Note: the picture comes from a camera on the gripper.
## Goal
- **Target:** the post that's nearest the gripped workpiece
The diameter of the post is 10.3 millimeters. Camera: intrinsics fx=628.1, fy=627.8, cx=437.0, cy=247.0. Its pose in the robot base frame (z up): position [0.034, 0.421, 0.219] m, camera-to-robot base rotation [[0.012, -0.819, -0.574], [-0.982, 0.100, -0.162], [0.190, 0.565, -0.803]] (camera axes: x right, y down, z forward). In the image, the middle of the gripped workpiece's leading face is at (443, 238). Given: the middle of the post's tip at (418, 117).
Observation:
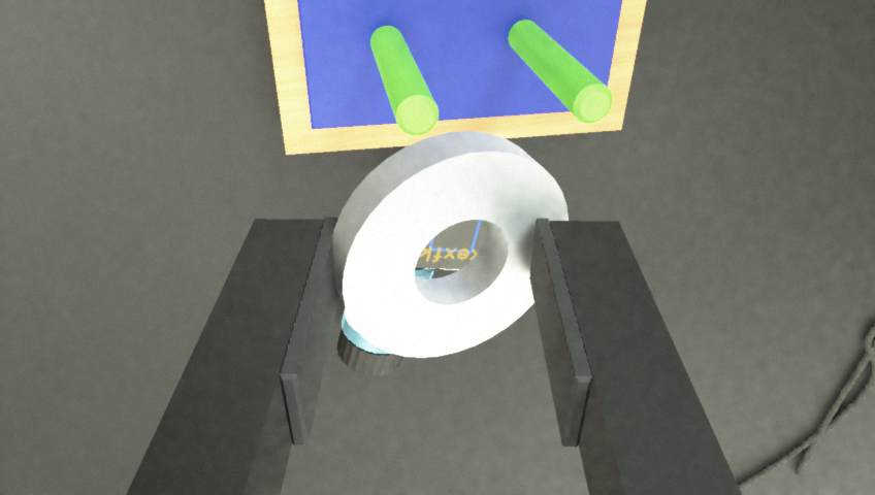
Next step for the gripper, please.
Tilt the gripped workpiece's rear end 11° left and 5° to the near side, pivoting on its leading end. Move the gripped workpiece 4.0 mm right. Then slide it straight on.

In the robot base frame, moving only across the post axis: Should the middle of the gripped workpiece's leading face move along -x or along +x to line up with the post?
+x

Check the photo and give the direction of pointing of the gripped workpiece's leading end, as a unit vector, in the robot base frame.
[0.02, 0.21, -0.98]

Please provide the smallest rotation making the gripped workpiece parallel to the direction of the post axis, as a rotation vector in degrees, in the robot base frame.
[-12, 1, 0]

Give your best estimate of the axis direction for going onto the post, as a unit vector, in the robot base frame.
[0.00, 0.00, -1.00]
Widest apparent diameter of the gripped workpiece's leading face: 235 px
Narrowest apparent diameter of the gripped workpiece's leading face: 175 px
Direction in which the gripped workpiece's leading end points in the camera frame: [-0.39, -0.55, 0.74]
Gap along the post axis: 47.8 mm
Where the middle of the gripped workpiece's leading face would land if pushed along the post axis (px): (403, 127)
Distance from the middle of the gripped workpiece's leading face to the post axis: 4.1 mm
